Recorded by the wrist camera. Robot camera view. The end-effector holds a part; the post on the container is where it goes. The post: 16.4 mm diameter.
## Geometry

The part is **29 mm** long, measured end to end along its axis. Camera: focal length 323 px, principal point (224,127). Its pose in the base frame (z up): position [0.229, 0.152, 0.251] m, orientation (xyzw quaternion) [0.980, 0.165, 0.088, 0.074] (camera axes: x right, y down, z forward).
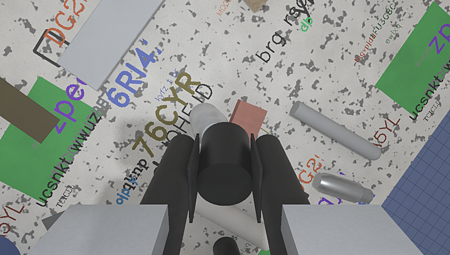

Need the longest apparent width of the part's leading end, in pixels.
48 px
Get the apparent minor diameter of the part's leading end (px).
39 px
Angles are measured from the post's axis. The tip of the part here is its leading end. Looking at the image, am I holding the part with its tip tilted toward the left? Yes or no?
No
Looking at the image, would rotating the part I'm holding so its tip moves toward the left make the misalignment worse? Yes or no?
No
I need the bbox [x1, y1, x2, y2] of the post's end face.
[201, 122, 229, 150]
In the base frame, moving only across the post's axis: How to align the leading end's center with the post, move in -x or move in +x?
+x
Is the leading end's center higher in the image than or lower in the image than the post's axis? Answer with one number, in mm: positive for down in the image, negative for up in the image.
-5.6
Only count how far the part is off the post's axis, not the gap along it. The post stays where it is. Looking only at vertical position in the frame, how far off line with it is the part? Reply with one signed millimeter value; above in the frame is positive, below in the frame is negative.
+5.6 mm
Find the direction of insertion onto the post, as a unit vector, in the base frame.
[0.00, 0.00, -1.00]
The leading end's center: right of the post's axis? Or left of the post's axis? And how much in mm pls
Left, 0.4 mm
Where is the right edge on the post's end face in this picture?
(229,135)
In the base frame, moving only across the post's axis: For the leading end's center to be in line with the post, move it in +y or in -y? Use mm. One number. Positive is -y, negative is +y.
5.1
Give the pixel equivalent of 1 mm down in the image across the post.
1.7
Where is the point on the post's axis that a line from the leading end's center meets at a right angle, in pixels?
(226,153)
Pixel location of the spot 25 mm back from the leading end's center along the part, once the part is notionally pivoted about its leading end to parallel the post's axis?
(235,156)
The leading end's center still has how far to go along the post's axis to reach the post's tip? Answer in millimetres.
Hard to tell from nearly end-on: probably 37 to 56 mm. A look from the side would settle it.
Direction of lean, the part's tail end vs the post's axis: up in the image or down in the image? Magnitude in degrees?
Down, 22 degrees
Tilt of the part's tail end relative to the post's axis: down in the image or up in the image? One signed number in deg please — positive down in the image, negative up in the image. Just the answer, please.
22
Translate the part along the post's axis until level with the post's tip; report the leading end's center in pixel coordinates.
(214,126)
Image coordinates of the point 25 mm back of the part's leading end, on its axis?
(224,179)
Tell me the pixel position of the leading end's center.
(225,141)
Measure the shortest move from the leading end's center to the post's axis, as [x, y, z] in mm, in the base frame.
[2.3, -5.1, 0.0]
